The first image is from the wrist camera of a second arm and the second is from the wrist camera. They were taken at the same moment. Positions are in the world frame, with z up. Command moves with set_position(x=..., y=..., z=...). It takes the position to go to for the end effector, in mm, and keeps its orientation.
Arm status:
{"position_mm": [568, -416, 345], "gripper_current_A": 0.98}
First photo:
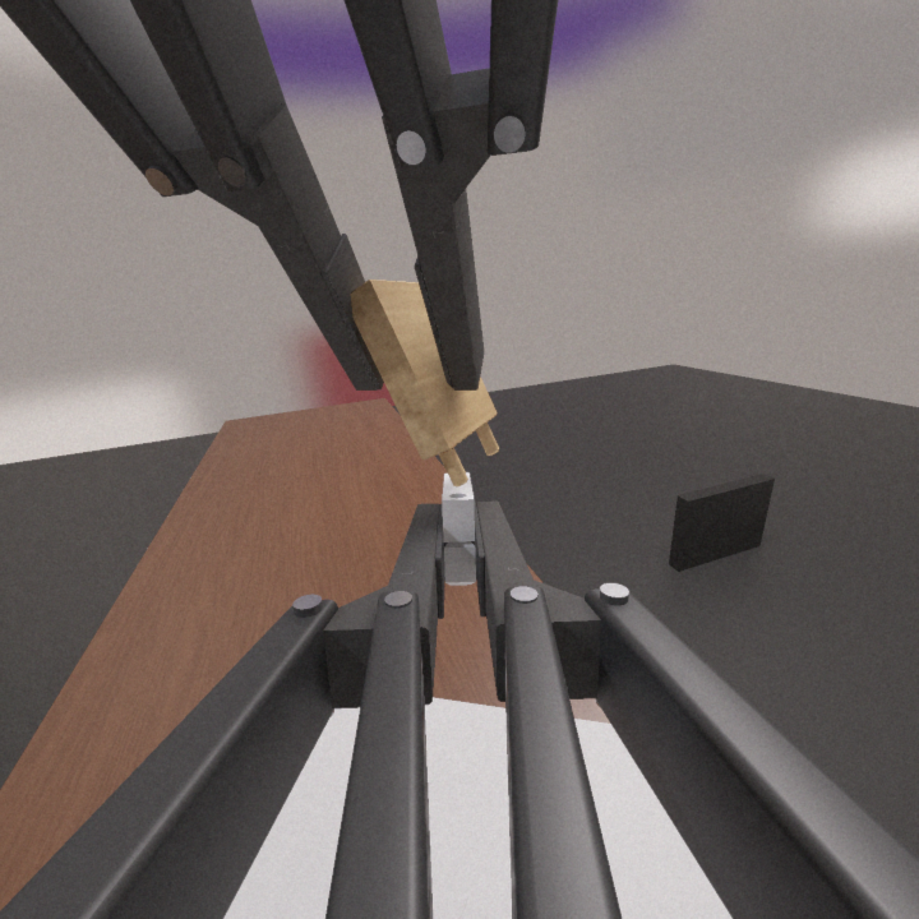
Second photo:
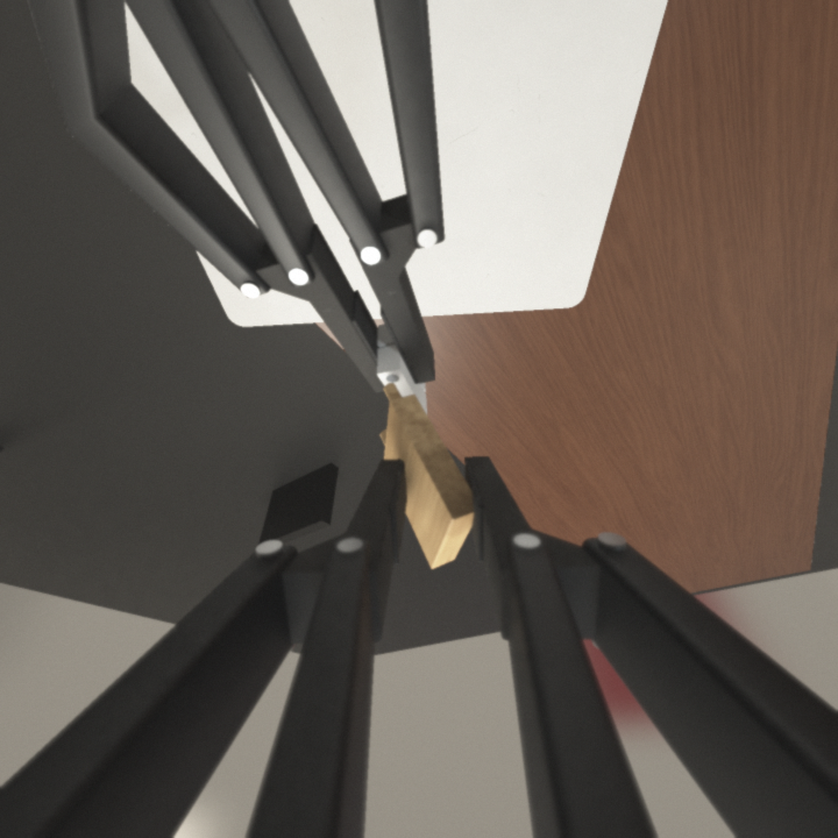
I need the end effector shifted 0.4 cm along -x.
set_position(x=564, y=-416, z=345)
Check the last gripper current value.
0.98 A
